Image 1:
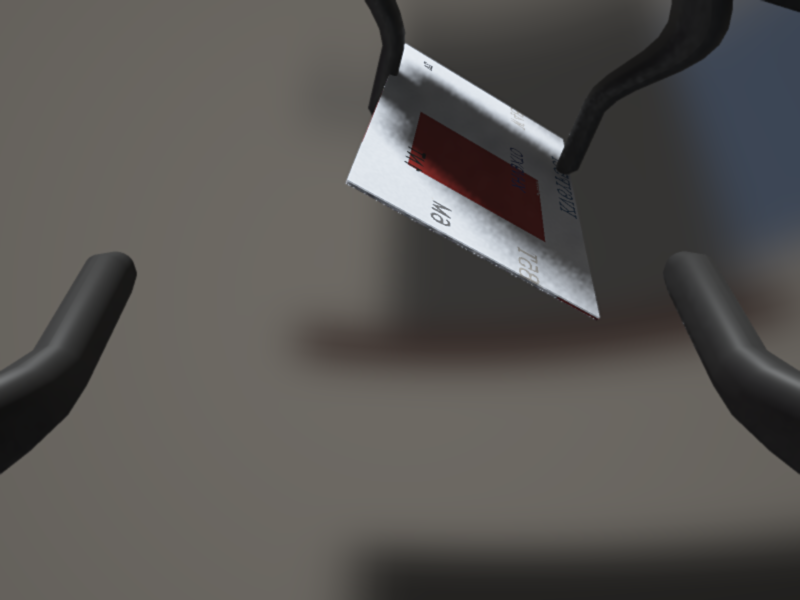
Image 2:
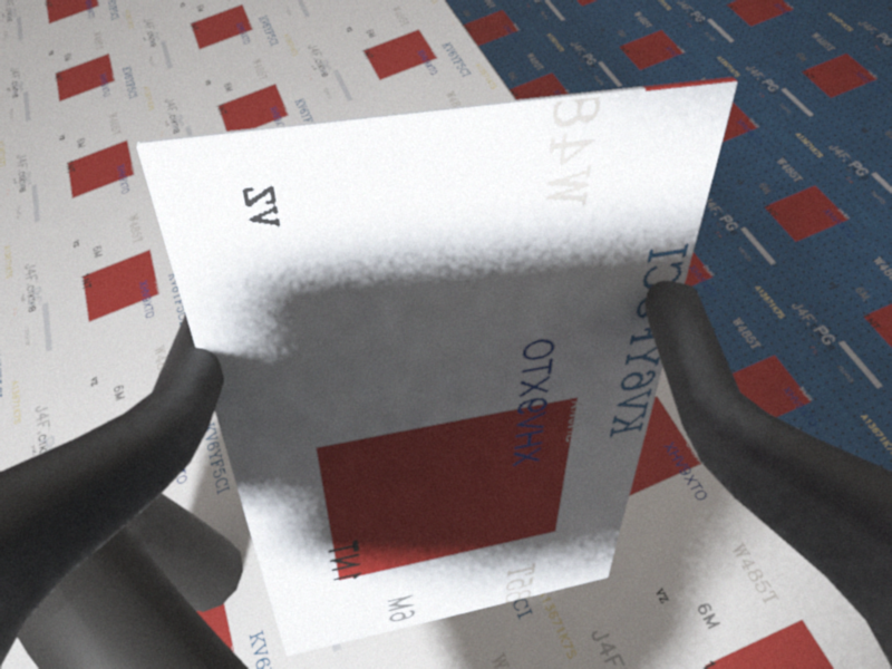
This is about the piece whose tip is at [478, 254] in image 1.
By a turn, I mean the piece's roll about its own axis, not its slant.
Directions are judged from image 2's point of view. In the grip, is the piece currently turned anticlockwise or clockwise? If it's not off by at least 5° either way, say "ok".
anticlockwise
